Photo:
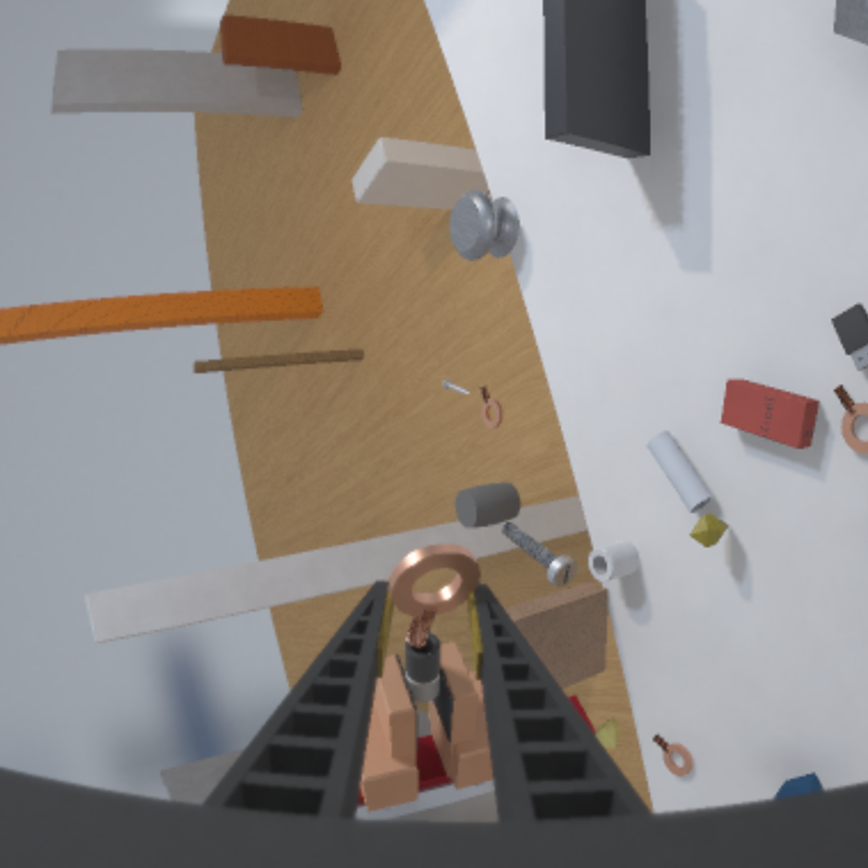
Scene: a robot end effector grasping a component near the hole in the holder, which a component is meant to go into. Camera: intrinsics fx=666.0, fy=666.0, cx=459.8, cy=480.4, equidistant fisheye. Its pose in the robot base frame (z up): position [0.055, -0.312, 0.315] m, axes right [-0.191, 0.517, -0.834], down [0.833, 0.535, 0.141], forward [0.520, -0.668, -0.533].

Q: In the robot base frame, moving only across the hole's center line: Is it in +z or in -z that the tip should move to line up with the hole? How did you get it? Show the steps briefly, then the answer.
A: Move right ≈ 1.9 mm, along [-0.15, 0.48, -0.86]
Move away from the camera ≈ 0.0 mm, along [-0.08, -0.88, -0.48]
z: 1.9 × -0.86 + 0.0 × -0.48 = -1.6 mm
Final answer: -z

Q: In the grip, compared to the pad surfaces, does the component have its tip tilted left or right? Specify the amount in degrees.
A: left, 12 deg

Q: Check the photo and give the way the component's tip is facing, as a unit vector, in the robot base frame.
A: [1.00, -0.08, 0.02]

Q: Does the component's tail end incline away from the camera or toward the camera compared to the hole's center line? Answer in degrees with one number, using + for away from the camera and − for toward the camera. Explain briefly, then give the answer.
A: Tip at (416, 639)
30 mm back along its center line: (440, 564)
If it were straight, that would be at (416, 564)
The difference has a component of 1.8 px away from the camera
At about 2.76 px/mm, that's 1.8 / 2.76 = 0.7 mm
Its tail end leans asin(0.7 / 30) = 1° that way, so its tip points toward the camera
Final answer: 1

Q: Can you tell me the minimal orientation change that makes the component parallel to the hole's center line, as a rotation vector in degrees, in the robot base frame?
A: [1, 11, 4]

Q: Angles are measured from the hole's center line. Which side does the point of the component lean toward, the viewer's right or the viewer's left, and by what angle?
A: The viewer's left, 12°

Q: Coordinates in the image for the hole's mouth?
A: (423, 644)

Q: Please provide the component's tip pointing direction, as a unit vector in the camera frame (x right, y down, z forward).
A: [-0.25, 0.79, 0.56]

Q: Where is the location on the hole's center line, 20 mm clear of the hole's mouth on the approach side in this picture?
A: (423, 597)

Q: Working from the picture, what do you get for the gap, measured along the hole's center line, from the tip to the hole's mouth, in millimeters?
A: 2.2 mm

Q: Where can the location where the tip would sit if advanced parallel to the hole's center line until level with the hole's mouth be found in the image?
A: (416, 644)

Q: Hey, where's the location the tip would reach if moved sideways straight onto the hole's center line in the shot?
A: (423, 639)
